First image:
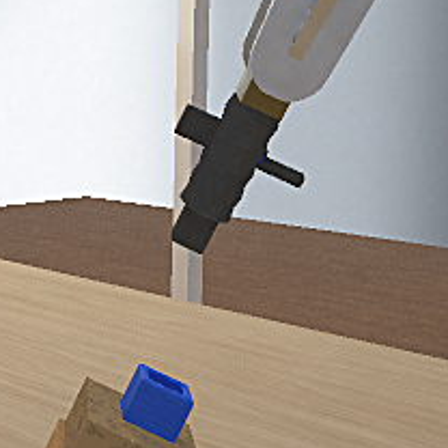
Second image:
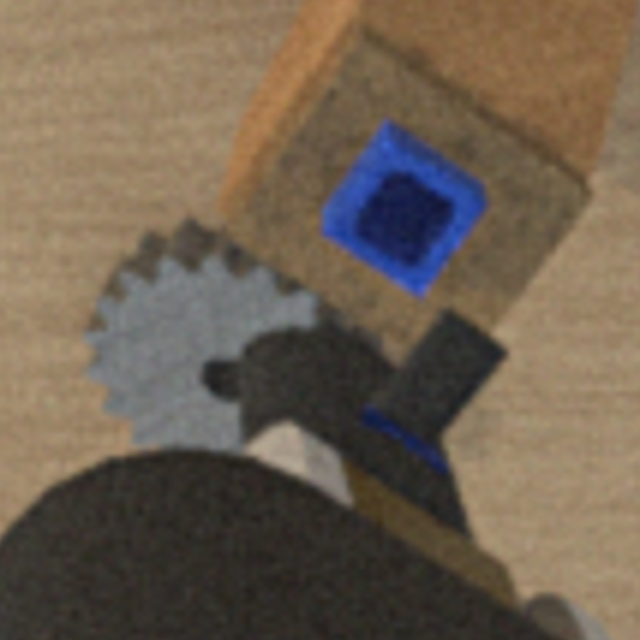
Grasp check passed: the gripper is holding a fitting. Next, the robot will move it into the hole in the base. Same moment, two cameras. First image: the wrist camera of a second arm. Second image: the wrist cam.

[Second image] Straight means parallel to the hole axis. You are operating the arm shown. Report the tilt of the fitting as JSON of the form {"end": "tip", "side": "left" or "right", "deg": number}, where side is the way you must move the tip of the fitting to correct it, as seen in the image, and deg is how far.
{"end": "tip", "side": "right", "deg": 5}
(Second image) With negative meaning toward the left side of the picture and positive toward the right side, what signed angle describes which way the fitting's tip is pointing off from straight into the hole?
-5°
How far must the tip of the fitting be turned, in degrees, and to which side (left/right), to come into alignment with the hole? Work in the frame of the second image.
5 degrees, right
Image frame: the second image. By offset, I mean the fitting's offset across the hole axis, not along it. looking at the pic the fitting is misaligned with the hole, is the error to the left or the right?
to the left
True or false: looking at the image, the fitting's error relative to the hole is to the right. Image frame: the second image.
False
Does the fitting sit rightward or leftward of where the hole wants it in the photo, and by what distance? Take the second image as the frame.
Leftward, 7.1 mm
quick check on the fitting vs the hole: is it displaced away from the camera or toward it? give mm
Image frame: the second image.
away from the camera, 5.4 mm
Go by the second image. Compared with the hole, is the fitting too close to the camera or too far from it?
Too far
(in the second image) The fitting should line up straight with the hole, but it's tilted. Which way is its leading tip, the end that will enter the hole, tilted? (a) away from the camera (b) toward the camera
b
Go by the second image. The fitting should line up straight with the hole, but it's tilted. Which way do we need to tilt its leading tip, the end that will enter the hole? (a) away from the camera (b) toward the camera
a
